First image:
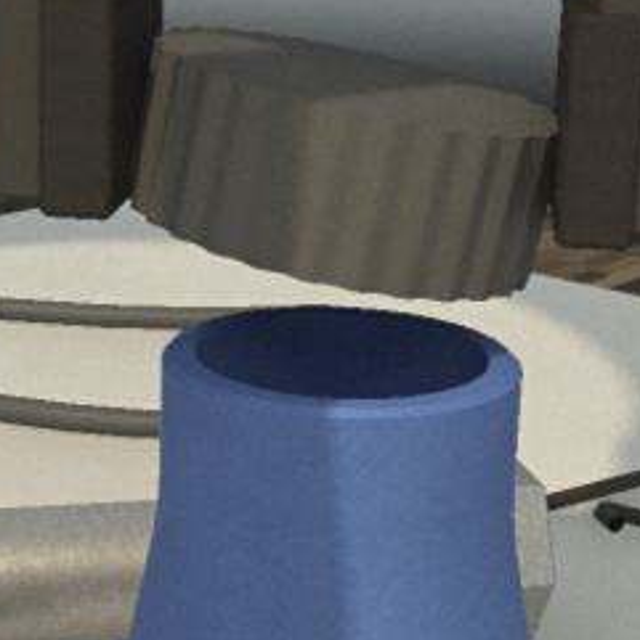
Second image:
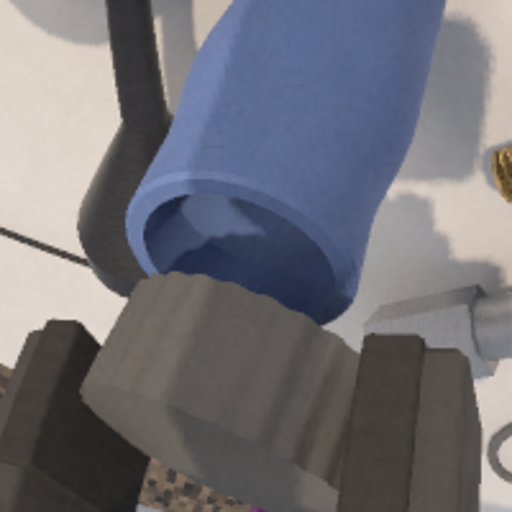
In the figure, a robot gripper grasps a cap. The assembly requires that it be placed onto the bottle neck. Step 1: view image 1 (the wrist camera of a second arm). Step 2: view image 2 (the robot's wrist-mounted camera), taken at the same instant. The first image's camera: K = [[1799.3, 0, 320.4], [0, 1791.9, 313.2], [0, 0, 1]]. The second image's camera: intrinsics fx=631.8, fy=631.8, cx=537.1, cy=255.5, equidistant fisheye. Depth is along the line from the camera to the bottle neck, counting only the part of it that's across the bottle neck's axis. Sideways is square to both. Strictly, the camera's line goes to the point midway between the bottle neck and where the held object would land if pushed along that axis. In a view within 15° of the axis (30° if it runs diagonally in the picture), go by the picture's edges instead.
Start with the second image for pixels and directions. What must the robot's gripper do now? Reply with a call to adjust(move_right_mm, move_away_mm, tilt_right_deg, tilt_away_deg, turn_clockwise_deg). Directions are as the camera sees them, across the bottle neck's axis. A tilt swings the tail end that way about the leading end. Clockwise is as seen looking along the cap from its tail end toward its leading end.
adjust(-6.8, -6.7, 9, -6, 0)
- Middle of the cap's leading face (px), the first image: (328, 232)
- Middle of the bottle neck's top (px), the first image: (342, 352)
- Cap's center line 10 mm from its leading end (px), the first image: (351, 131)
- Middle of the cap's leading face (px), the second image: (260, 364)
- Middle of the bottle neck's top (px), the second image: (236, 266)
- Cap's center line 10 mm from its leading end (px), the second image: (231, 430)
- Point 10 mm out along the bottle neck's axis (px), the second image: (214, 331)
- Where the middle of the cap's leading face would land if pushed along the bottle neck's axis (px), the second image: (275, 308)
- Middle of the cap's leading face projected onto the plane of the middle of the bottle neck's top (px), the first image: (324, 323)
